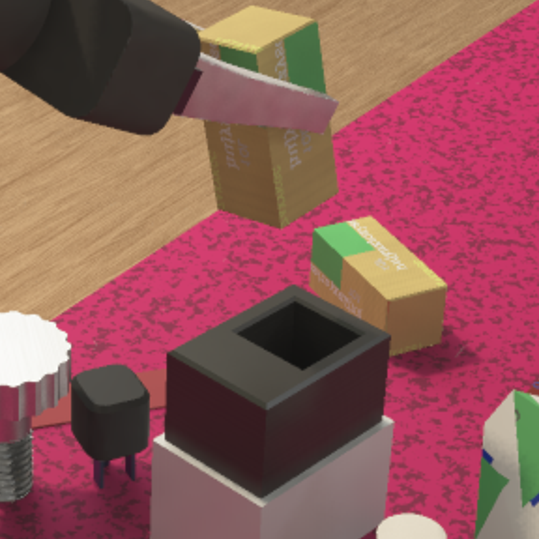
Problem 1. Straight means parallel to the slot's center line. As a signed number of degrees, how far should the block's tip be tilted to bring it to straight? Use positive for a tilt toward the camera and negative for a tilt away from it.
-2°
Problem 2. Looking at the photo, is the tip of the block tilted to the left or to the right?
To the right.
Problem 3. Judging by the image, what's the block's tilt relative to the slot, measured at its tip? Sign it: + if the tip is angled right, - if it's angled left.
10°
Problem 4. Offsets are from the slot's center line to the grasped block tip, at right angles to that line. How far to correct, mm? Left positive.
-9.8 mm
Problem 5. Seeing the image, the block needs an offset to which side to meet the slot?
The right
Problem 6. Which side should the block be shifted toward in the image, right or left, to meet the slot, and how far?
Right, 9.8 mm
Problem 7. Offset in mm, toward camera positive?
-12.1 mm
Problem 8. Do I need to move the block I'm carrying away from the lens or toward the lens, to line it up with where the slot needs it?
I need to move it toward the lens.
